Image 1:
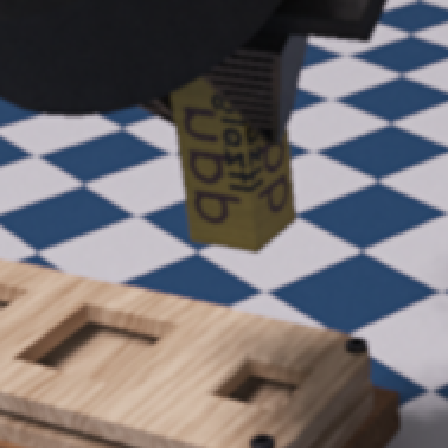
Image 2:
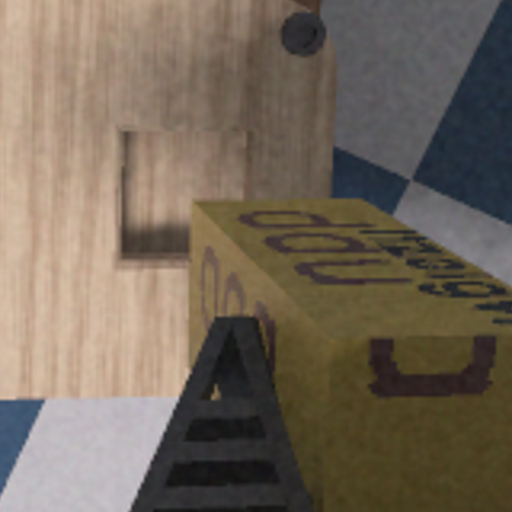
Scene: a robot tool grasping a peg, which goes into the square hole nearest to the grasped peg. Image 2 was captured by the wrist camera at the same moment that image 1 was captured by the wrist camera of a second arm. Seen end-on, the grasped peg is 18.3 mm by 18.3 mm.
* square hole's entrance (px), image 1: [261, 381]
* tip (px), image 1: [244, 230]
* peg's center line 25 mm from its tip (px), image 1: [232, 132]
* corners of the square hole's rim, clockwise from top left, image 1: [209, 392], [249, 355], [311, 370], [273, 408]
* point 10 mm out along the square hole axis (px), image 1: [257, 347]
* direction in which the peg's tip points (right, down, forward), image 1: [0.06, 0.87, 0.48]
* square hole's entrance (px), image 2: [188, 198]
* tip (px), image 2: [272, 282]
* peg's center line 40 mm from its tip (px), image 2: [412, 420]
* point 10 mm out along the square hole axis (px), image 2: [203, 212]
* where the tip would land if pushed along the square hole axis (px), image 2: [192, 203]
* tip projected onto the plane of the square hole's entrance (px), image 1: [261, 383]
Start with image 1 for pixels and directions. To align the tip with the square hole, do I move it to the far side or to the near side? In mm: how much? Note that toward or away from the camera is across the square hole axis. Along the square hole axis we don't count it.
far side, 1.0 mm
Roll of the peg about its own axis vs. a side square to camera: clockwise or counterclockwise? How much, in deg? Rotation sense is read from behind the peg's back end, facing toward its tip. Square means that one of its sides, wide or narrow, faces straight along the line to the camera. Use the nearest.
clockwise, 34°
